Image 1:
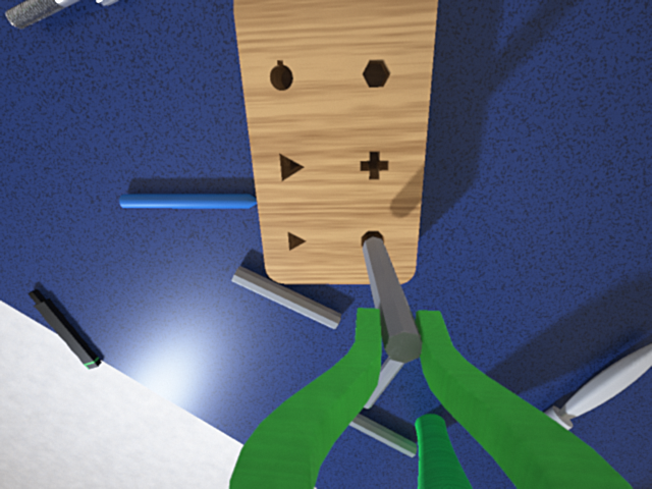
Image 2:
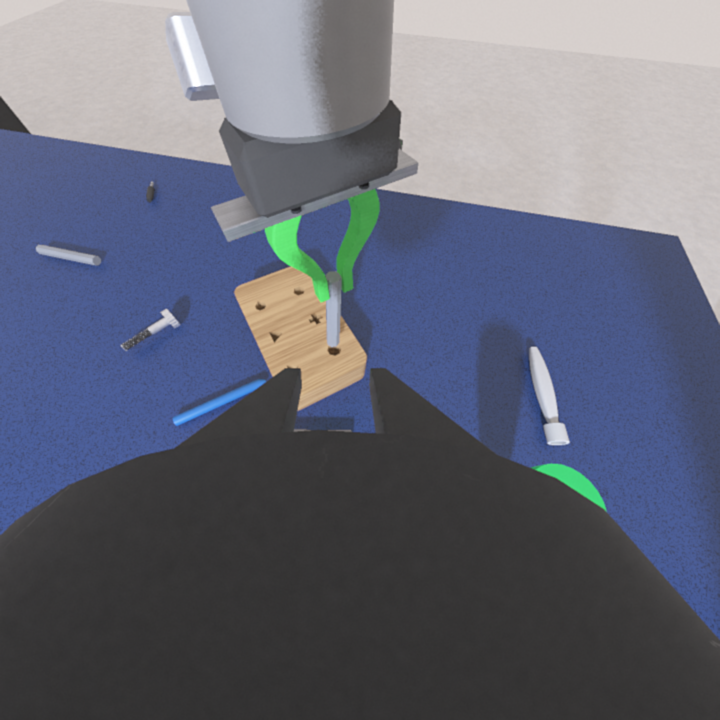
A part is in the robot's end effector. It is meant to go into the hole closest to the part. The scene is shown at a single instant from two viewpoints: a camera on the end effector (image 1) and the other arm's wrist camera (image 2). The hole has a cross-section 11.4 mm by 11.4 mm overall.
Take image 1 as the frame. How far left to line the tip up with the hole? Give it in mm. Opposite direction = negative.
0

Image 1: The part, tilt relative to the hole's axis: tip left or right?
Left

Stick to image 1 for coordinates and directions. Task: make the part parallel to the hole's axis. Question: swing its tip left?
No

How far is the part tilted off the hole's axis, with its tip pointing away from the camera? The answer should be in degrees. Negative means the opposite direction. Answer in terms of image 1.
2

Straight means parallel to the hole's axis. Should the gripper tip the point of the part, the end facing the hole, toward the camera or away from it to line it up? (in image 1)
Toward the camera

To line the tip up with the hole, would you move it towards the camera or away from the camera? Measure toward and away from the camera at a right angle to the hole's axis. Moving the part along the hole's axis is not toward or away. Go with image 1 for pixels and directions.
Away

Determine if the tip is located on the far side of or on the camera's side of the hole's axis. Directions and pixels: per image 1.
Camera's side

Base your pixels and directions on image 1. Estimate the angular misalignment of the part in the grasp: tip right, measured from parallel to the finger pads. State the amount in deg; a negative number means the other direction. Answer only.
-6

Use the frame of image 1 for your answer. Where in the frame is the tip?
(373, 247)

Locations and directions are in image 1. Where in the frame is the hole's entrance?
(372, 241)

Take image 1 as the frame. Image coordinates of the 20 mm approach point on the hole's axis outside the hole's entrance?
(374, 259)

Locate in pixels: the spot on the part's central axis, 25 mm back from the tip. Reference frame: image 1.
(381, 271)

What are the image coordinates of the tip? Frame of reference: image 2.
(333, 341)

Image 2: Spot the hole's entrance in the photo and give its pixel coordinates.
(334, 349)

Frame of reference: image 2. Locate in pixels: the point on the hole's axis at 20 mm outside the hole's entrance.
(333, 337)

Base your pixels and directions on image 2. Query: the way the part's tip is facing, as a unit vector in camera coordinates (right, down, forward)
[-0.05, 0.56, 0.83]

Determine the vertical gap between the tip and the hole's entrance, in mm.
11

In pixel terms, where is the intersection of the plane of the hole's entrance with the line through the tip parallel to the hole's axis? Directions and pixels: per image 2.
(333, 348)

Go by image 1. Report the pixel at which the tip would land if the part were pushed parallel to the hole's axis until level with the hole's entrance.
(372, 238)

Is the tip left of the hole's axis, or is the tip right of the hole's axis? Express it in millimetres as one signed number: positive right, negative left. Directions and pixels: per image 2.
-1
